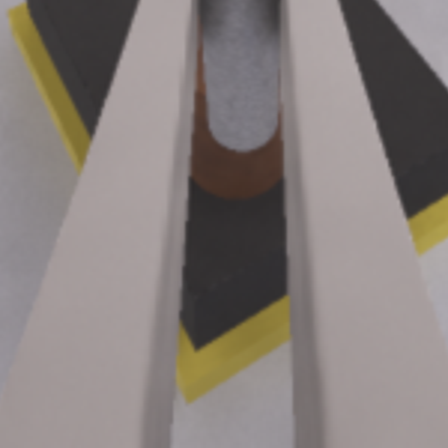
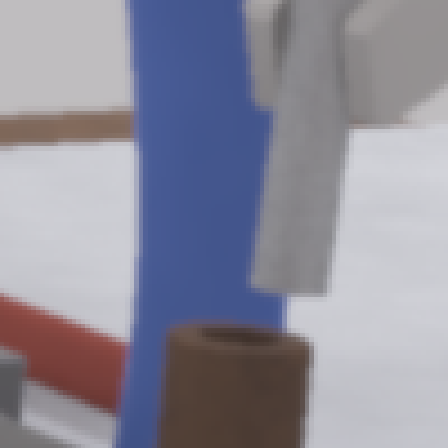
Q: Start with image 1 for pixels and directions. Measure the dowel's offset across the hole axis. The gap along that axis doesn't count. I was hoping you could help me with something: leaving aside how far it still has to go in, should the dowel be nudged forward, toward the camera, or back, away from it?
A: back

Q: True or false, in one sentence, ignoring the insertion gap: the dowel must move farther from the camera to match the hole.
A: True, it must move farther from the camera.

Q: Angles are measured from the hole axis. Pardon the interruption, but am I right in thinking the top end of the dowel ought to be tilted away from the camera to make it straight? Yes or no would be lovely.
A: Yes

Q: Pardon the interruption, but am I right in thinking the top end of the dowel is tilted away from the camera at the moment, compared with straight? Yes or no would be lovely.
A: No

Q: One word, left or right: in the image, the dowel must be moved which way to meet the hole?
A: left

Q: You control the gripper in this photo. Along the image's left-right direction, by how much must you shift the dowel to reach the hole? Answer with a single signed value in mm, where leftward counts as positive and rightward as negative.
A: +1 mm

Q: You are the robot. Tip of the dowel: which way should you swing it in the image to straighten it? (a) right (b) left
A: b

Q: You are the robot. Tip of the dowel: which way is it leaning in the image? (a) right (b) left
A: a

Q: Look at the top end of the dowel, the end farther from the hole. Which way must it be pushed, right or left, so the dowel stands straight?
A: Right
